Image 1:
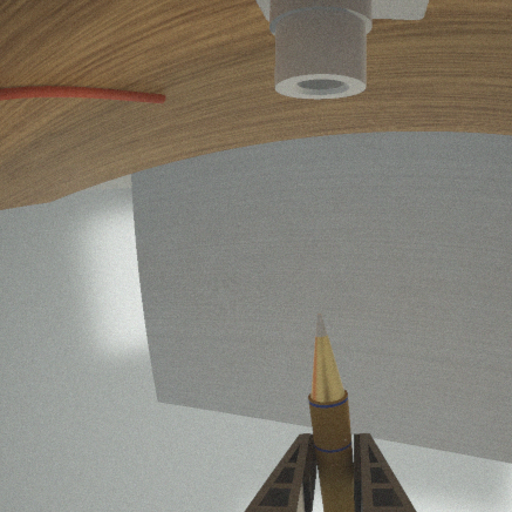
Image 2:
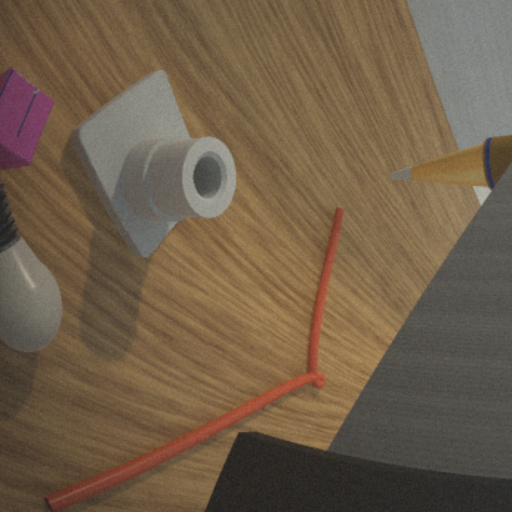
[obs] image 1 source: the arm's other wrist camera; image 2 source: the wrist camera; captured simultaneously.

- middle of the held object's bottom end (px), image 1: [319, 314]
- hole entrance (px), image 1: [320, 87]
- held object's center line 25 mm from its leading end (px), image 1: [326, 381]
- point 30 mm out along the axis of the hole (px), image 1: [320, 172]
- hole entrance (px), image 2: [210, 177]
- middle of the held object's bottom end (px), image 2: [390, 176]
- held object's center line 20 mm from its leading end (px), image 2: [455, 168]
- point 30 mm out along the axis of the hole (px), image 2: [267, 175]
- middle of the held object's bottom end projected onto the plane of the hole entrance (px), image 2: [209, 181]
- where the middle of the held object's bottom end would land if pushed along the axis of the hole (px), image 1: [317, 86]
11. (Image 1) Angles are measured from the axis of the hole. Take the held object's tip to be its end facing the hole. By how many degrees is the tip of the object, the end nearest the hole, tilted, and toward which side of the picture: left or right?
5° to the left
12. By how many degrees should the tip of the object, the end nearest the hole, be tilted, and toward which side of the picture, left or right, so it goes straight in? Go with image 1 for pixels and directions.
5° to the right
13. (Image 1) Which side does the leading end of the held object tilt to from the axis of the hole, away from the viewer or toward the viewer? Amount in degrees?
toward, 2°
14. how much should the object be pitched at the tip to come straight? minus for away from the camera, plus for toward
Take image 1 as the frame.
-2°
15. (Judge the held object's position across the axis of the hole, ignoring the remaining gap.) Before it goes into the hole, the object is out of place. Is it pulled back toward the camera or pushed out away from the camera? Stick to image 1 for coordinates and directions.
Pulled back
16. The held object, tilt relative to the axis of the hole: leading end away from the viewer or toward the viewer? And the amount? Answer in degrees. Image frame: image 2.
0°
